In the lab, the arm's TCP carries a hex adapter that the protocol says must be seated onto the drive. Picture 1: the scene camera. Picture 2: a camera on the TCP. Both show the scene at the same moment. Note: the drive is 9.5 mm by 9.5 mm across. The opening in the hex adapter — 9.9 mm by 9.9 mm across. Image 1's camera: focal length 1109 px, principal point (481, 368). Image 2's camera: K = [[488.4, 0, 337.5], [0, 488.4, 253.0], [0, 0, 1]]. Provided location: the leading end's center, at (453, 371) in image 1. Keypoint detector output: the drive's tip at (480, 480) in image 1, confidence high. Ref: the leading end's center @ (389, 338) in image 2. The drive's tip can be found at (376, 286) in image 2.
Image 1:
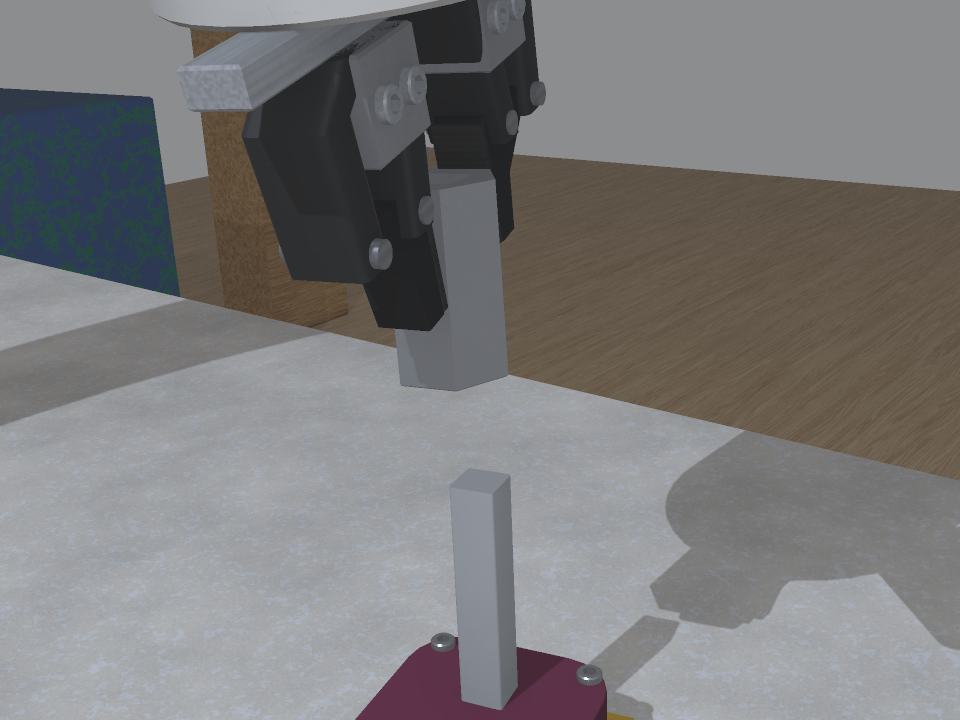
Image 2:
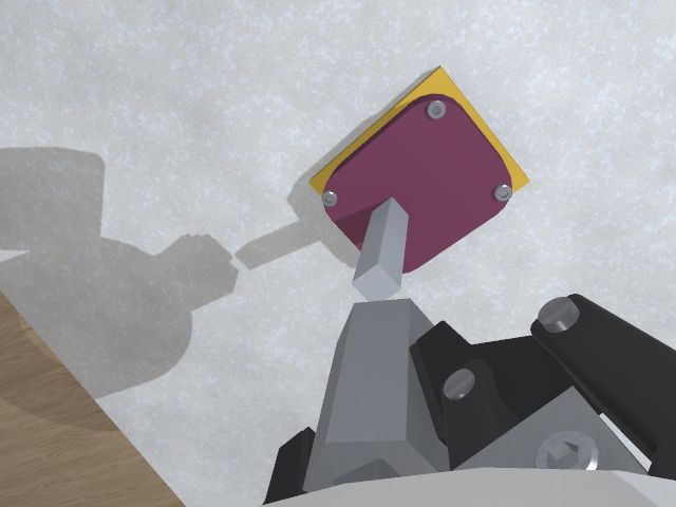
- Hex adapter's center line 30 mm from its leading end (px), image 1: (439, 213)
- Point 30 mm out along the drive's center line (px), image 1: (473, 337)
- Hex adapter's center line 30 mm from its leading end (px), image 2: (379, 454)
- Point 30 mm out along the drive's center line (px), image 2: (361, 358)
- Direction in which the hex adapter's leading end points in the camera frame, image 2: [0.14, -0.46, 0.87]
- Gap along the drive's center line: 24.7 mm
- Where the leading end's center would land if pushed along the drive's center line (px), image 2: (396, 281)
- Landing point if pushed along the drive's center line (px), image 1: (459, 489)

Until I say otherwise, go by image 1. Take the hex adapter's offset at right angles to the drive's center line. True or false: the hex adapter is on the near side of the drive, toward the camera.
True

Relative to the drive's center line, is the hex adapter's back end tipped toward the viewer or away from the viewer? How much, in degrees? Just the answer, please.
0 degrees

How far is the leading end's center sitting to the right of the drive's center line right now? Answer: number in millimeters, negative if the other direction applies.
-4.2

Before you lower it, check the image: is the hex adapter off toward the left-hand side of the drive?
Yes

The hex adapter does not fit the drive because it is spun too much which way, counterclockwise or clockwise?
clockwise

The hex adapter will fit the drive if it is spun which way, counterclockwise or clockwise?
counterclockwise

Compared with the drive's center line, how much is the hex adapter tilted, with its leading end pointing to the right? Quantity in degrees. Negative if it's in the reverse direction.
2

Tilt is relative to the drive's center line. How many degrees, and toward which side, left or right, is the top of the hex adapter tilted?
2 degrees, left

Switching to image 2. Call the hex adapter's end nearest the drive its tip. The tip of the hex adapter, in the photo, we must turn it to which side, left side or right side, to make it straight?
right

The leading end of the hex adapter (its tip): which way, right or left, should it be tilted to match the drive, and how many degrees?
Right, 2°

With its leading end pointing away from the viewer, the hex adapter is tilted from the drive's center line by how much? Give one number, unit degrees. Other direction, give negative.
-1
